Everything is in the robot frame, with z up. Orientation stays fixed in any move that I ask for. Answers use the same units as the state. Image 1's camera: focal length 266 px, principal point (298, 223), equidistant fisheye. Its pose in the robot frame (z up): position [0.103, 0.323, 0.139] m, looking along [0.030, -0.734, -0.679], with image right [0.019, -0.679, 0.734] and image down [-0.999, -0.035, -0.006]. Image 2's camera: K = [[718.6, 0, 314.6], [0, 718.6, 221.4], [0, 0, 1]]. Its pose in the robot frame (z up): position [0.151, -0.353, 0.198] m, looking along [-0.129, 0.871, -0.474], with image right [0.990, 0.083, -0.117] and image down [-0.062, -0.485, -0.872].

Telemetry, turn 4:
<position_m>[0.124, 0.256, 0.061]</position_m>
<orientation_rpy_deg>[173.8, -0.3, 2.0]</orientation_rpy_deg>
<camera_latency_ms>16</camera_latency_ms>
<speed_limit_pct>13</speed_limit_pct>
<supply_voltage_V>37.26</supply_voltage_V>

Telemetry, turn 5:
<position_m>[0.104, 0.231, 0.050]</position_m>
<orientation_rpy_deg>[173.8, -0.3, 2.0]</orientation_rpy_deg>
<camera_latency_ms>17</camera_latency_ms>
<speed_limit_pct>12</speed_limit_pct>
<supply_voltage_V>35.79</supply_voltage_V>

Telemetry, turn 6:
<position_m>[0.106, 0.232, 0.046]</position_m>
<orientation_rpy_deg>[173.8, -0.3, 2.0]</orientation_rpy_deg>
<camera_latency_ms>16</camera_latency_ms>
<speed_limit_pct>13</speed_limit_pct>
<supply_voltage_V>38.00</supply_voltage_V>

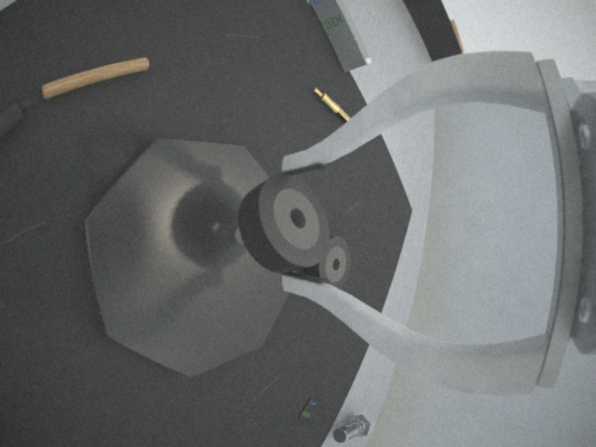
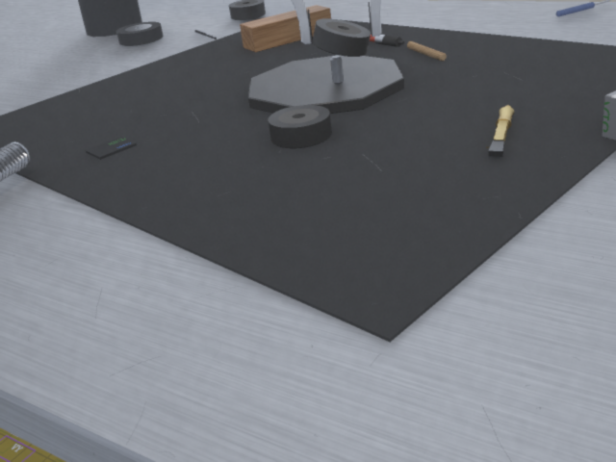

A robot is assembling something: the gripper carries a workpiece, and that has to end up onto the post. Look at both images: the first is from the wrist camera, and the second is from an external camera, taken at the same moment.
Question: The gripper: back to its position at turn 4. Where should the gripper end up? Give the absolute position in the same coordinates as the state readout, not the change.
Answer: [0.124, 0.256, 0.061]
